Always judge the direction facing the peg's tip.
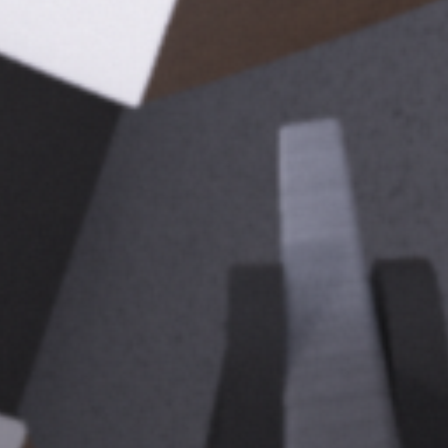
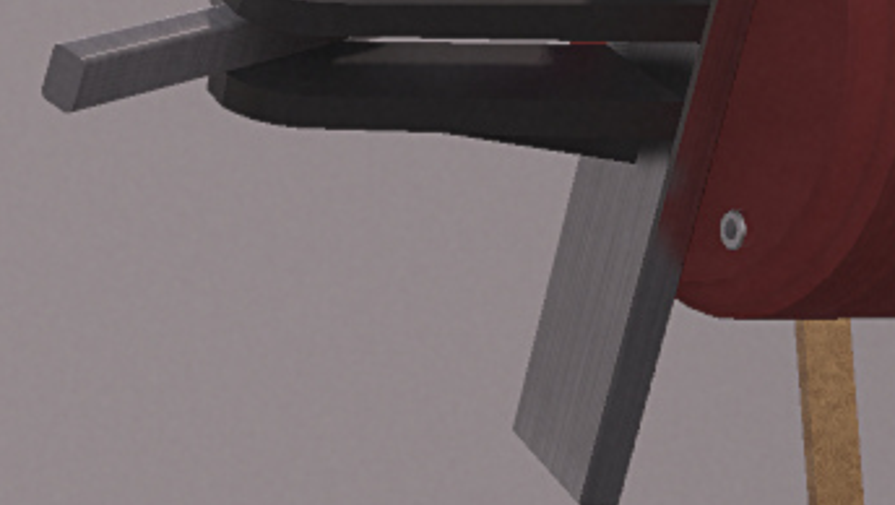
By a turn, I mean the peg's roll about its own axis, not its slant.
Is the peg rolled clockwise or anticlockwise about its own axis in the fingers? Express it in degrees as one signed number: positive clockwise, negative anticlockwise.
9
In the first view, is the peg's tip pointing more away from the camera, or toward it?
away
